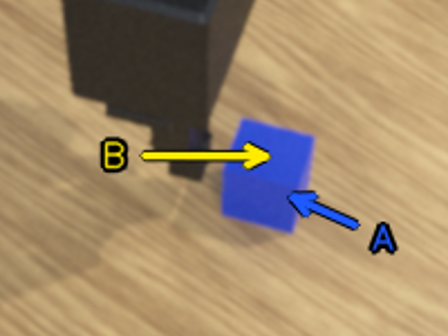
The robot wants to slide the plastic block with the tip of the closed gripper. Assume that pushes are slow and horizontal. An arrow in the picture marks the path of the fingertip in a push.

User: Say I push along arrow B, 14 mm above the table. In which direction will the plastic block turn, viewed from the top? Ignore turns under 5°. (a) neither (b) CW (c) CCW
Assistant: b
